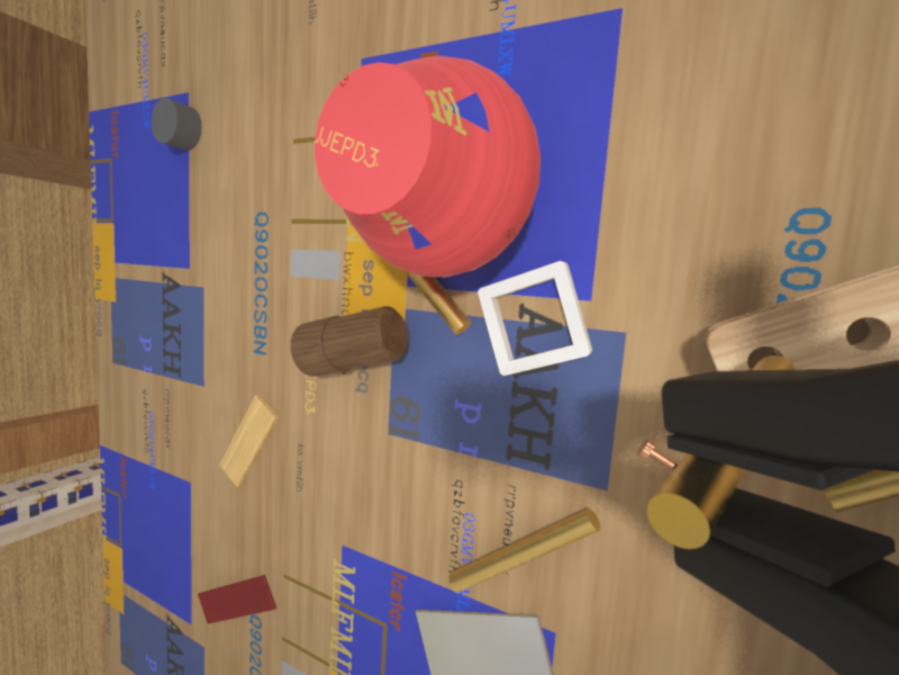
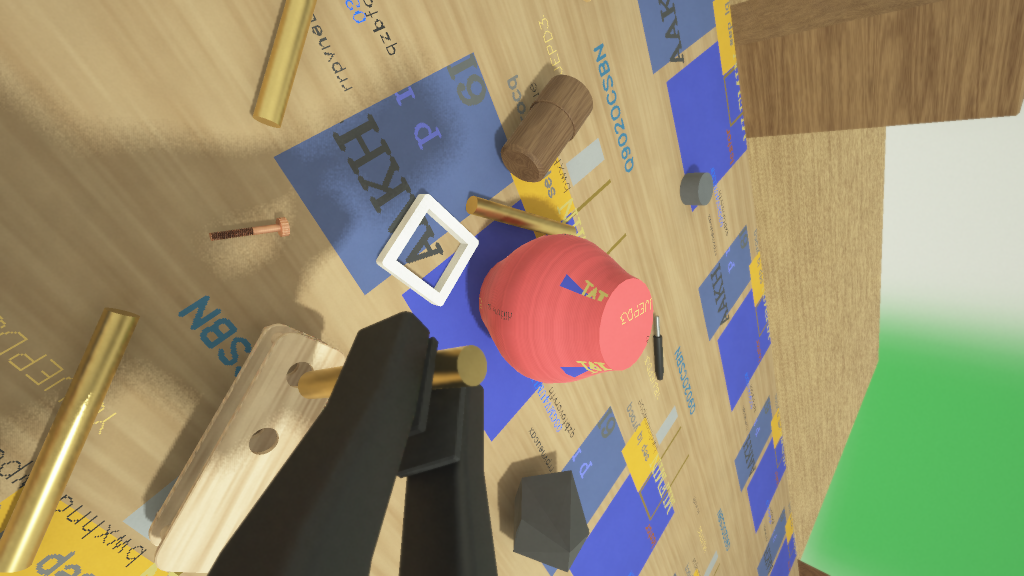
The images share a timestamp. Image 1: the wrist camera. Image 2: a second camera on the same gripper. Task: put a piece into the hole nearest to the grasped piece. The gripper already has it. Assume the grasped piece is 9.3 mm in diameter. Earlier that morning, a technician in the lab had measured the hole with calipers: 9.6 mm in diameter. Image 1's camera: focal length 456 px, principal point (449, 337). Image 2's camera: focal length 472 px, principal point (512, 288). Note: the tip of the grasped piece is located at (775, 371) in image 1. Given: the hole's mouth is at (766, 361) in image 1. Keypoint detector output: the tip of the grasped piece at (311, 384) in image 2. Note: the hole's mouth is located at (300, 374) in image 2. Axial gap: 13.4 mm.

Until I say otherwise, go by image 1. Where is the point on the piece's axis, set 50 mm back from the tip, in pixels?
(726, 446)
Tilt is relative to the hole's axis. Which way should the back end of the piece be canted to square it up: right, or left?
It should be canted right.
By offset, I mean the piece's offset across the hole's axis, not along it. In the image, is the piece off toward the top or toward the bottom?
Bottom
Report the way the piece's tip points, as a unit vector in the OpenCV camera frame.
[0.69, -0.25, 0.68]
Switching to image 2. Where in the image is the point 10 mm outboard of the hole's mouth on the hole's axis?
(310, 382)
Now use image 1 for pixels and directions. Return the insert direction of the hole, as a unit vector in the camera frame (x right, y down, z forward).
[0.46, -0.08, 0.88]
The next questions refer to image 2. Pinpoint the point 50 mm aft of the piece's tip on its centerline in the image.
(398, 374)
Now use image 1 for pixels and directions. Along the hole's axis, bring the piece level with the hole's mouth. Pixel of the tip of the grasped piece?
(767, 365)
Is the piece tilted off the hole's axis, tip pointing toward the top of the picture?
Yes
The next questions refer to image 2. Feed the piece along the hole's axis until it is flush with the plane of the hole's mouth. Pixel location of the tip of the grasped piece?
(297, 374)
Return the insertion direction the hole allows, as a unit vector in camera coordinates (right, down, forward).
[-0.68, -0.14, 0.72]
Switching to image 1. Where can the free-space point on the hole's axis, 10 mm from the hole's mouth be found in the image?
(771, 366)
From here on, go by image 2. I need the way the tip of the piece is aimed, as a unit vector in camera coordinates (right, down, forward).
[-0.74, 0.19, 0.65]
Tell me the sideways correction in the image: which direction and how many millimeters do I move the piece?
Right, 0.9 mm
